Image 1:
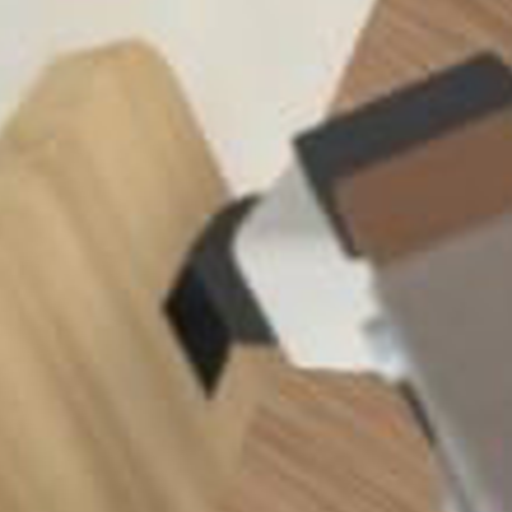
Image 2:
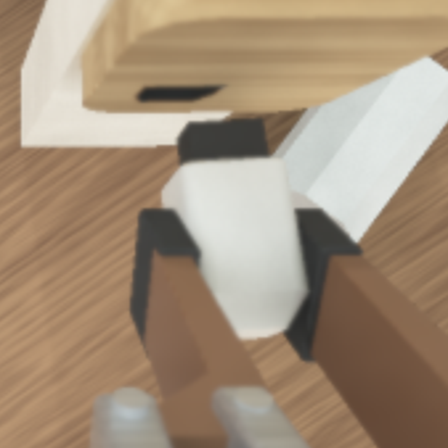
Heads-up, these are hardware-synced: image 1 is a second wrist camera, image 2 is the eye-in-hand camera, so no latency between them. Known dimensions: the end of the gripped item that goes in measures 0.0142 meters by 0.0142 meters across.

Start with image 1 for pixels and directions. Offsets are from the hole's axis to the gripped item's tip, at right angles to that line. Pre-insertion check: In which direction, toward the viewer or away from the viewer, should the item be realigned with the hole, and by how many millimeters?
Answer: Away from the viewer, 4.1 mm

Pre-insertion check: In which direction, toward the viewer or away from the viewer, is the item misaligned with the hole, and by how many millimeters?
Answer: Toward the viewer, 4.1 mm

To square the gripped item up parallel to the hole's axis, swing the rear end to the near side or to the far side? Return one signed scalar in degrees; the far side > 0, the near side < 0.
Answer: 11.4

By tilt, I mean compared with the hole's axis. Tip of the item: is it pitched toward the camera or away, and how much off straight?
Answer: Away, 11.4°

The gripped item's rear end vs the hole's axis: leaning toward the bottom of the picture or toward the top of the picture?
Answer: down

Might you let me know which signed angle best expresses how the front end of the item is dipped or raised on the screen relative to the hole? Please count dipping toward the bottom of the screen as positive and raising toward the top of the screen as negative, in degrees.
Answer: -4.6°
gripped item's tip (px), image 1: (237,261)
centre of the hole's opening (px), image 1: (203,316)
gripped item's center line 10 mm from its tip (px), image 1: (307,259)
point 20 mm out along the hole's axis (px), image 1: (356,299)
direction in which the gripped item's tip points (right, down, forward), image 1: [-0.65, 0.09, 0.76]
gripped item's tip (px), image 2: (213,132)
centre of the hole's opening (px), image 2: (175,94)
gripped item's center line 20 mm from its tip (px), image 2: (228,231)
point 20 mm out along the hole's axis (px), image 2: (177,195)
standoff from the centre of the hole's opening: 7.7 mm
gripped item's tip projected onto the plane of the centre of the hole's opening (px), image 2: (212,93)
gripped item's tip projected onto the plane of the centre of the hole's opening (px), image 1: (180,269)
